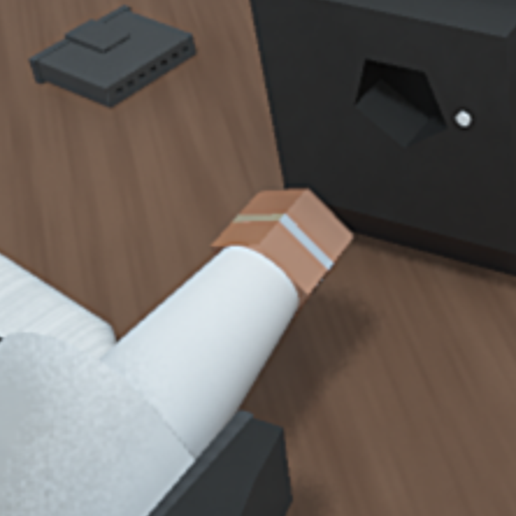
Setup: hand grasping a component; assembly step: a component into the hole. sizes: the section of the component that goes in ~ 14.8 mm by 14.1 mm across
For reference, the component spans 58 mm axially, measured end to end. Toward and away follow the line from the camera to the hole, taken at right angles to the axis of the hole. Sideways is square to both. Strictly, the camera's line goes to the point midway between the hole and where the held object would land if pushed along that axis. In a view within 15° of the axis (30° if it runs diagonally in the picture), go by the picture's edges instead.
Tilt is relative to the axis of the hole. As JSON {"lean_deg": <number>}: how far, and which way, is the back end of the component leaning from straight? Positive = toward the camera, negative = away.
{"lean_deg": -7}
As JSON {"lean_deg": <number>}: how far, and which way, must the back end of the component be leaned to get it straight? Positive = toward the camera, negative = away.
{"lean_deg": 7}
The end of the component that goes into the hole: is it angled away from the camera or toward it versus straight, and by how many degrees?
Toward the camera, 7°
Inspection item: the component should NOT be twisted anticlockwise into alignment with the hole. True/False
True
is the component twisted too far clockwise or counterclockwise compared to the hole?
counterclockwise
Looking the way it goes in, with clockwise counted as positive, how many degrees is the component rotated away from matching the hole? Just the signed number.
-22
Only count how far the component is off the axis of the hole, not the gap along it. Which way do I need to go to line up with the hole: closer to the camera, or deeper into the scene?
Closer to the camera.
